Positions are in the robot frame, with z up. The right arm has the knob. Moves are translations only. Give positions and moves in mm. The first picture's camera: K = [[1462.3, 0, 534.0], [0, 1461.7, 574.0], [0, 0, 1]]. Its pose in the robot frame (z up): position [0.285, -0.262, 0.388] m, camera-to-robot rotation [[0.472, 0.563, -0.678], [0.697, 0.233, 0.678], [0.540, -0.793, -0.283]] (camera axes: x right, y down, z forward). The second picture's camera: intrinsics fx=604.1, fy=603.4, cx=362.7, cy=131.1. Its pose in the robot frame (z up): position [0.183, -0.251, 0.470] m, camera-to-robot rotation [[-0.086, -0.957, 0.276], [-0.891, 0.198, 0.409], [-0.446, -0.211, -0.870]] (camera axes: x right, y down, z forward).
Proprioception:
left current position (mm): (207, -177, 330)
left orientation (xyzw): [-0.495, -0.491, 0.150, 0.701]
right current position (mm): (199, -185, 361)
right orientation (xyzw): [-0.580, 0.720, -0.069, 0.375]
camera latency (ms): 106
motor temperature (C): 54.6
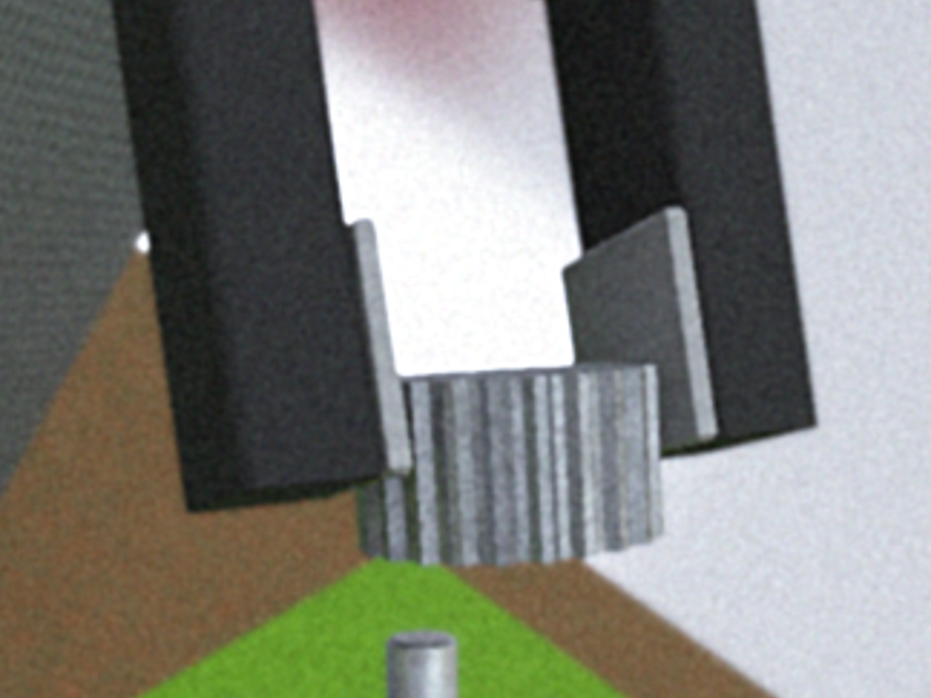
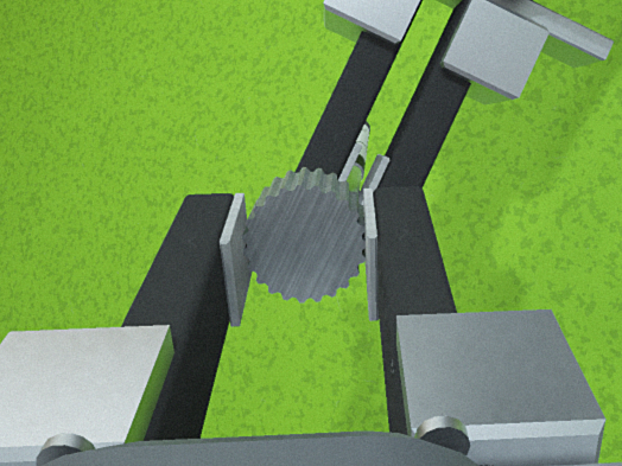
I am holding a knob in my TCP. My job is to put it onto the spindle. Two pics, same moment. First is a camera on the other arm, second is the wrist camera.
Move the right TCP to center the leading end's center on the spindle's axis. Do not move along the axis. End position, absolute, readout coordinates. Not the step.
(195, -190, 357)
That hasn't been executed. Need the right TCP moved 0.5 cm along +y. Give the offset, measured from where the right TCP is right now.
(0, 5, 0)
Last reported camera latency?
106 ms
